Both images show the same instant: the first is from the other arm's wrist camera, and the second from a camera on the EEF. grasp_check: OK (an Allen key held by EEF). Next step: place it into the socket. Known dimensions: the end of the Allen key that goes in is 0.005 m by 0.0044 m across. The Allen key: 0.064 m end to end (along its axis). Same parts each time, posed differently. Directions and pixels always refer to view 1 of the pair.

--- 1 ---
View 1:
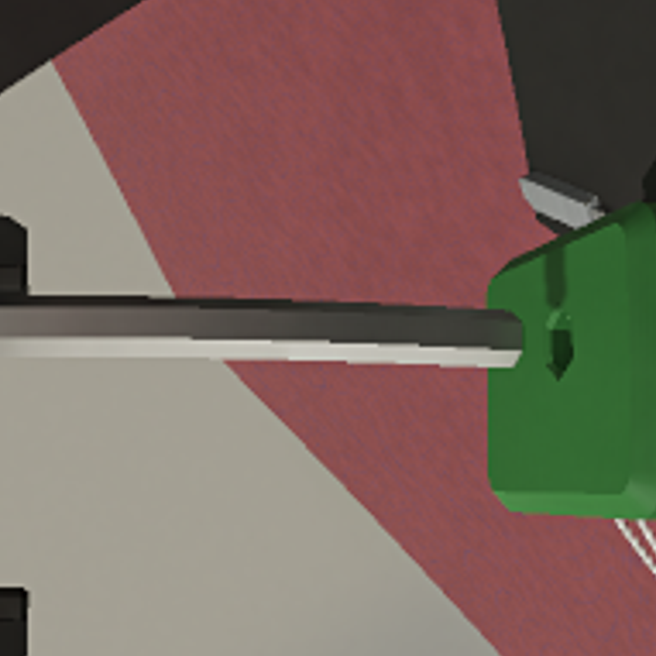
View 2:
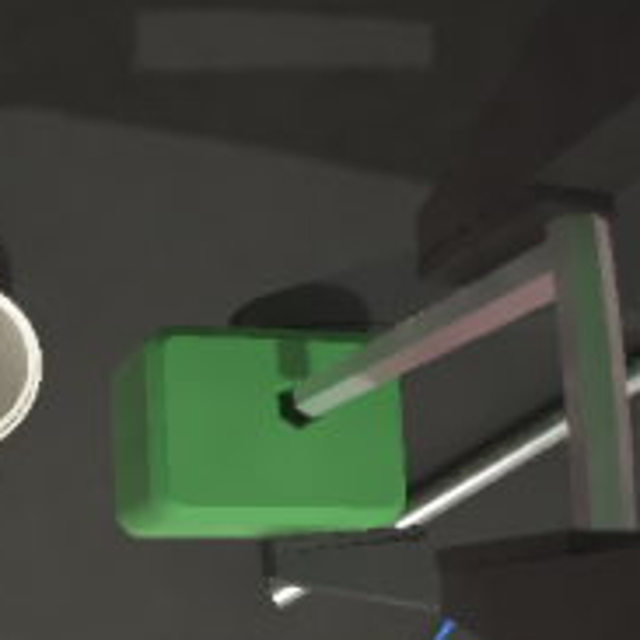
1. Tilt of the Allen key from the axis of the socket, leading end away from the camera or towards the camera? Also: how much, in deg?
0 degrees
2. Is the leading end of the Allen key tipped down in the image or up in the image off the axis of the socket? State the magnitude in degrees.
0 degrees
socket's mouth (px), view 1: (558,342)

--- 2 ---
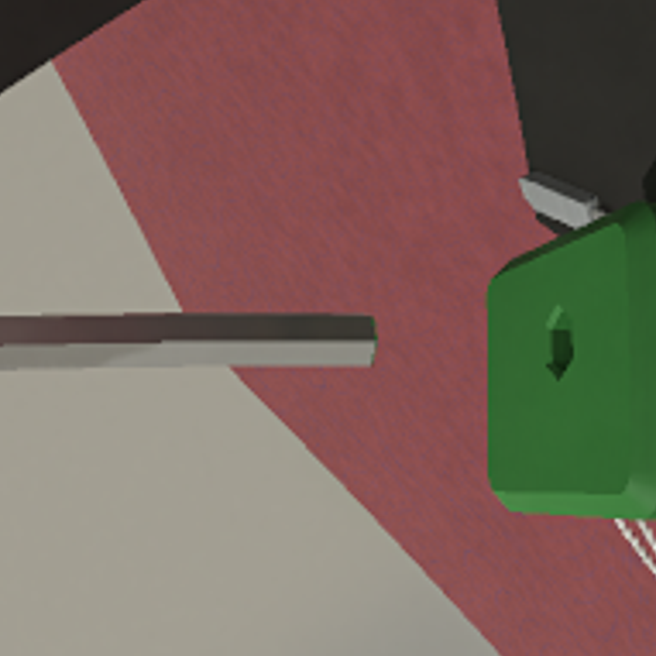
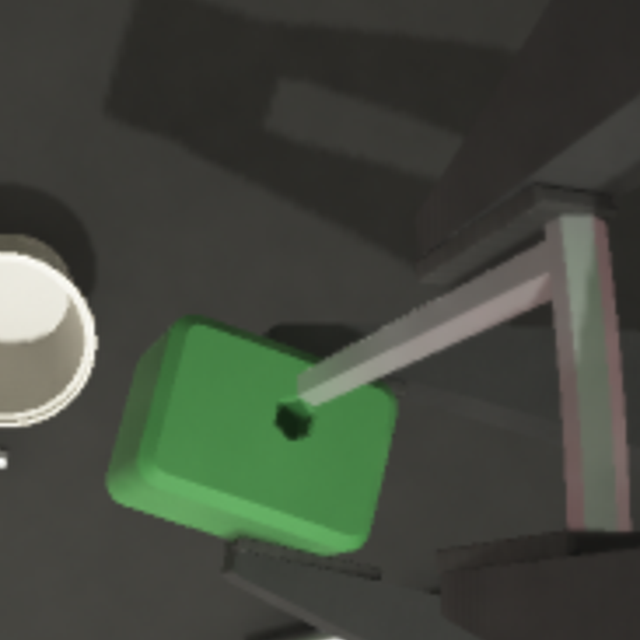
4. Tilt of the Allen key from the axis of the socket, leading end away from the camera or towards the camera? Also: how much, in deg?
0 degrees
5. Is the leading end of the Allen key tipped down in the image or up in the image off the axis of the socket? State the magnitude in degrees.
1 degree up
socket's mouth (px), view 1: (558,342)

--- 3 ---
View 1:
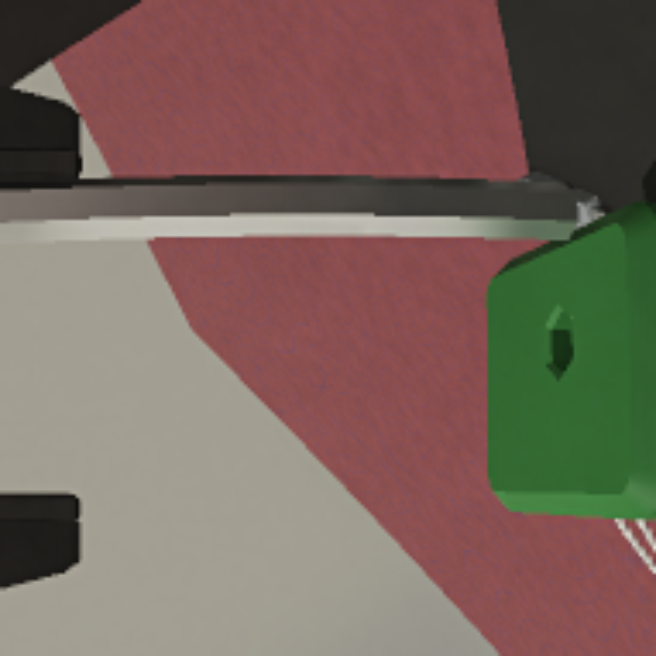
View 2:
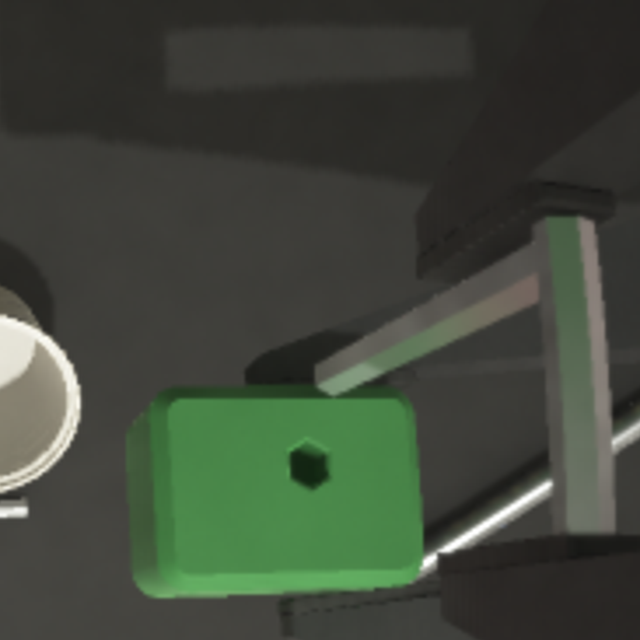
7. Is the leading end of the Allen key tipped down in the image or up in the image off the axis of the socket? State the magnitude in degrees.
3 degrees up
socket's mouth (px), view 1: (558,342)
